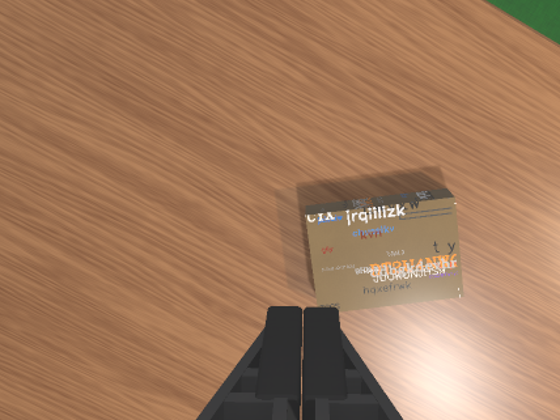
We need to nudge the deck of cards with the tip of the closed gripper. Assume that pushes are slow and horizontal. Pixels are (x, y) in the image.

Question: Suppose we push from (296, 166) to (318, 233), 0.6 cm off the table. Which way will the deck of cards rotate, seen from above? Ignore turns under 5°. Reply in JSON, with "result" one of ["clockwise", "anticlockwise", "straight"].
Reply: {"result": "anticlockwise"}
